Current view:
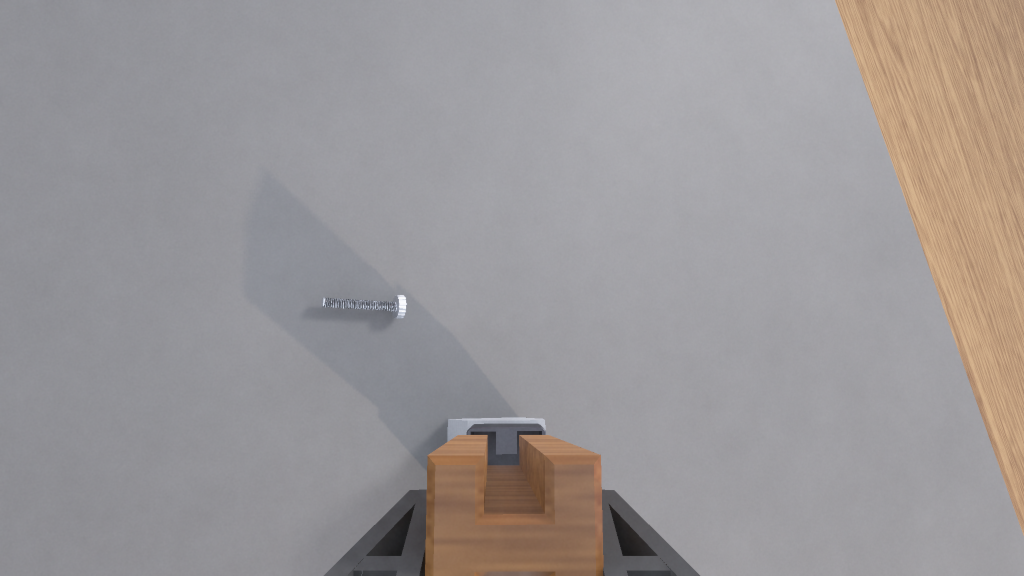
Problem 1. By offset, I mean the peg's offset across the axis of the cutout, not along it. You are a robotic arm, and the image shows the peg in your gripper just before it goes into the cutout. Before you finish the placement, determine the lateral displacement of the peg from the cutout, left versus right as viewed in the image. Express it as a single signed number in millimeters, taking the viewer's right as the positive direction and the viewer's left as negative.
-1 mm

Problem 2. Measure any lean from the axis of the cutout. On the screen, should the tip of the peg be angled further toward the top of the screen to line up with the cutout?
Yes

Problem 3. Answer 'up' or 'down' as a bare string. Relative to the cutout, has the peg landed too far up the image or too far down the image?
up
